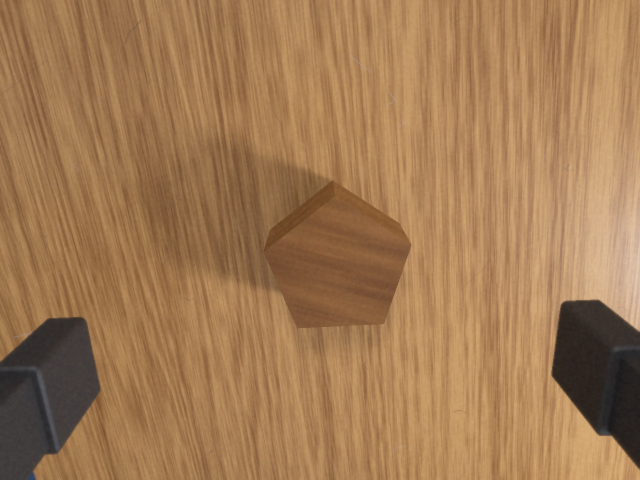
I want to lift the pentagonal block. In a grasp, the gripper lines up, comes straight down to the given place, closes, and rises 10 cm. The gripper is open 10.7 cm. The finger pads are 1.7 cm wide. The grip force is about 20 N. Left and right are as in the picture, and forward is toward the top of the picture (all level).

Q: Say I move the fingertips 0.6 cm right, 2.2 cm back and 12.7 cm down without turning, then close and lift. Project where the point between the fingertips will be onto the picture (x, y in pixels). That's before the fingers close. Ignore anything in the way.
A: [331, 250]

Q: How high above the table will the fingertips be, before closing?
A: 0.9 cm

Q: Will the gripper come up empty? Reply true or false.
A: false

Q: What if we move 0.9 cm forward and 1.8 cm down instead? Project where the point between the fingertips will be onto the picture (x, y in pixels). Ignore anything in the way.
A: [323, 279]

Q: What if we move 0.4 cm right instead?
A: [341, 348]
